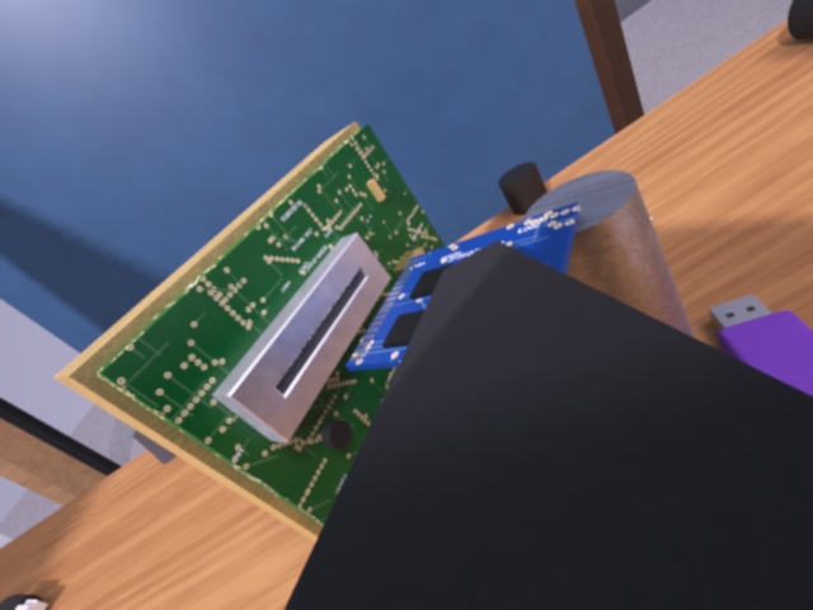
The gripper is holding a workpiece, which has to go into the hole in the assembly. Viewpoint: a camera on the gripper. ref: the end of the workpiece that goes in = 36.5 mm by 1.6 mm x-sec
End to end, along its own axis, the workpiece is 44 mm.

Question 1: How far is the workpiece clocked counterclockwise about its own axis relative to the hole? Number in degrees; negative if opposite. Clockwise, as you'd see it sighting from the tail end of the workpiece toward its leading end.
0
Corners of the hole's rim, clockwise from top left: x=361, y=268, x=367, y=275, x=285, y=395, x=276, y=387
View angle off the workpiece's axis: 45°
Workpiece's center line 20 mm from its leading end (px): x=450, y=292
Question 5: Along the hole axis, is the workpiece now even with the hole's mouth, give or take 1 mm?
No
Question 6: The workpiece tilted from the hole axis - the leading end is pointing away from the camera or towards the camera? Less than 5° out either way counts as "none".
none
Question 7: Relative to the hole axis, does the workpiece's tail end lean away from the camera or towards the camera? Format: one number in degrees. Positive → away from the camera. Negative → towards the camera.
-2
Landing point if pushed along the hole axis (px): x=360, y=312
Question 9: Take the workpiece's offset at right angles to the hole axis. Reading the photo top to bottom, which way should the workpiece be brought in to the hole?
Toward the bottom
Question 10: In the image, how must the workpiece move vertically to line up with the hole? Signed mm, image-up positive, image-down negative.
-1.5 mm
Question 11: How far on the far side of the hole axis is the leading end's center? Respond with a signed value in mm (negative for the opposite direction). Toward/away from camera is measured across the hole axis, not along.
10.7
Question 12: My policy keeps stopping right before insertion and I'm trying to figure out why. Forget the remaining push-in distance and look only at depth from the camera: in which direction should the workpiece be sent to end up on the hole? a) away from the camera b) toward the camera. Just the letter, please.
b
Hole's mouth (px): x=327, y=324
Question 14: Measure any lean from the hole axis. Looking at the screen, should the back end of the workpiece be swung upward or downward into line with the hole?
downward
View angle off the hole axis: 38°
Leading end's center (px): x=383, y=308
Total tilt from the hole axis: 3°
